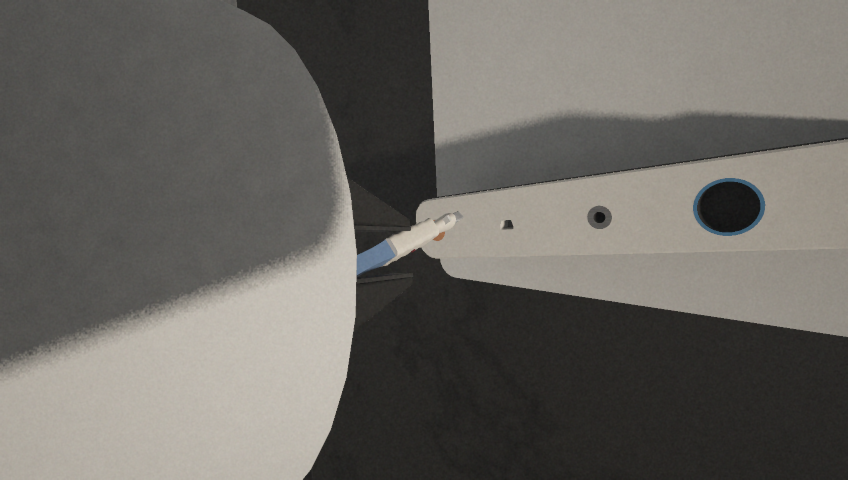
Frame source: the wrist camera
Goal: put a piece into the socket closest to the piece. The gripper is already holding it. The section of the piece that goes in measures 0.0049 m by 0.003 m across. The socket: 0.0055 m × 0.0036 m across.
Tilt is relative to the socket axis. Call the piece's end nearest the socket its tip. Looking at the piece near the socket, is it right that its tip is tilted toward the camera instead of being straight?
Yes

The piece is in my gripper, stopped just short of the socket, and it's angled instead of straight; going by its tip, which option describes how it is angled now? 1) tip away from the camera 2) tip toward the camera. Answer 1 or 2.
2

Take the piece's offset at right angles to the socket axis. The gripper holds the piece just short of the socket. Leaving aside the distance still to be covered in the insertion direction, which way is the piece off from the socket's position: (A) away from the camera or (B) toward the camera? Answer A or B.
A

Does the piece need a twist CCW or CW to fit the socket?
It needs a 24° twist CW.

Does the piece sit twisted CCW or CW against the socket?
It sits twisted 24° CCW.

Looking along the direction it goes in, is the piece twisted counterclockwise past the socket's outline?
Yes.

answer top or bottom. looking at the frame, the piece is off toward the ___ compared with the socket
top

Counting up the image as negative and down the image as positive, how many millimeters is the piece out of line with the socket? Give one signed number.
-7 mm

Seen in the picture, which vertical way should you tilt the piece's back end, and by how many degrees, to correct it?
Up, 9°

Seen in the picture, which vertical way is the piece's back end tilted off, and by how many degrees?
Down, 9°

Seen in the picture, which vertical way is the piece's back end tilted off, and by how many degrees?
Down, 9°
